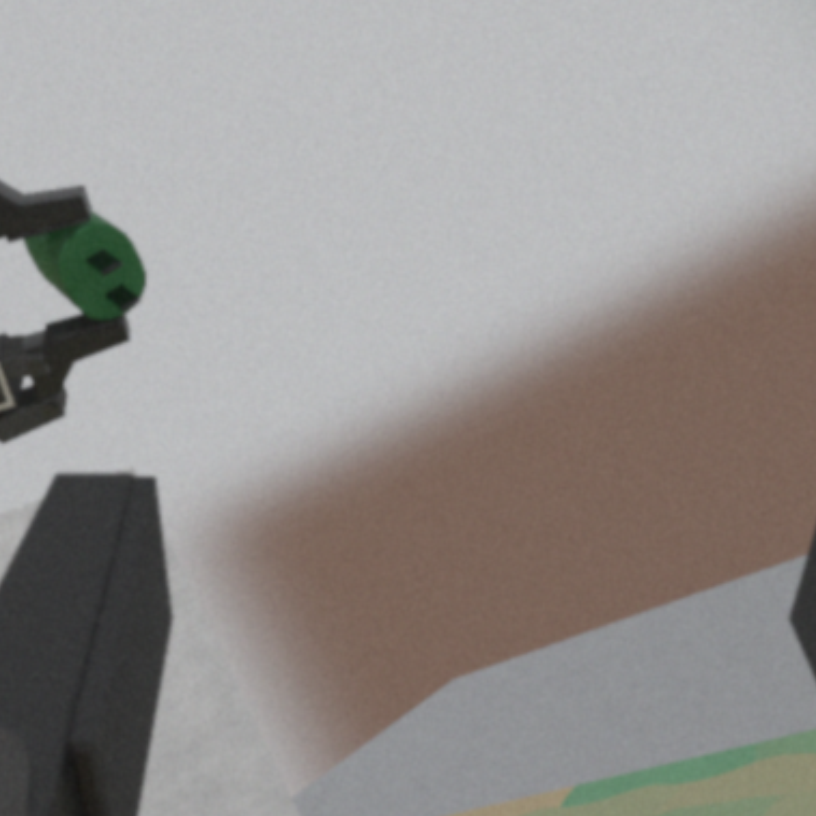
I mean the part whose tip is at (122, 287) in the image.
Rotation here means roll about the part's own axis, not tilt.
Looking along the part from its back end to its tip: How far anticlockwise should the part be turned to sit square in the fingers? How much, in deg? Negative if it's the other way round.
11
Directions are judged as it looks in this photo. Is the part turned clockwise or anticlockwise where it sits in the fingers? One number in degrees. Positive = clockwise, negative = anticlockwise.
-11
